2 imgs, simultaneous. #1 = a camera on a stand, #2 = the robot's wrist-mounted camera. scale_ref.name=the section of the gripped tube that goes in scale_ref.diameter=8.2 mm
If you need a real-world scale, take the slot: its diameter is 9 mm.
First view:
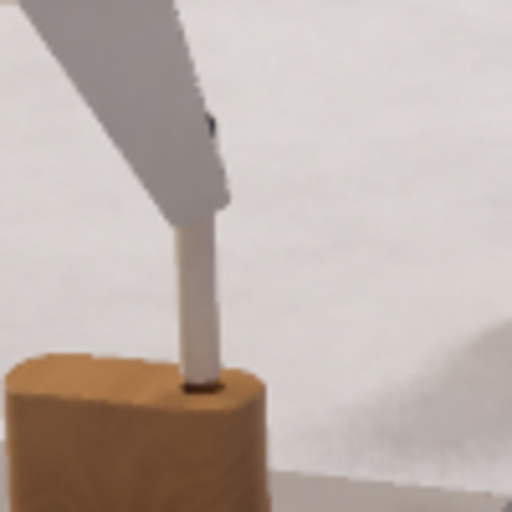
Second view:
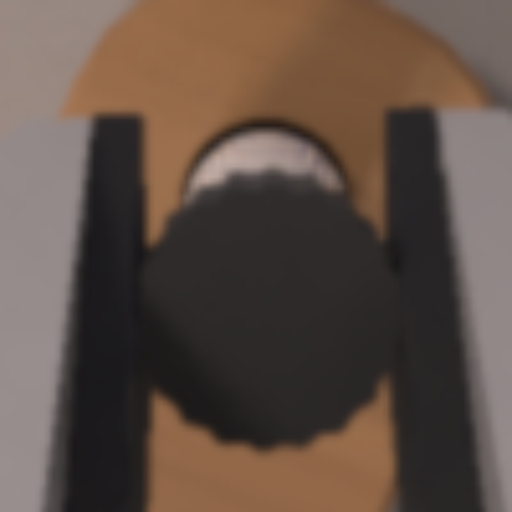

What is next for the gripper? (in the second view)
It's lined up and straight, so guide it straight in.
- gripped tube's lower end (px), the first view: [201, 376]
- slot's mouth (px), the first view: [202, 386]
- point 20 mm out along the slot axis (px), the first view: [198, 291]
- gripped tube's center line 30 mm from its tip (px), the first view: [194, 231]
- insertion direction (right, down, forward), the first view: [0.04, 0.95, 0.30]
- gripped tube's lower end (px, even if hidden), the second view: [266, 211]
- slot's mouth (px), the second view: [266, 204]
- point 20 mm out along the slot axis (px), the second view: [266, 235]
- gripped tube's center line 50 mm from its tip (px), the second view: [268, 311]
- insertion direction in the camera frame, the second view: [-0.03, -0.07, 1.00]
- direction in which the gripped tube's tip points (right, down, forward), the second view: [-0.03, -0.07, 1.00]
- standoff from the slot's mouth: 2.2 mm
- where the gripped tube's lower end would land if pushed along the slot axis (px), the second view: [266, 208]
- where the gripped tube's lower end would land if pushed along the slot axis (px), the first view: [201, 386]
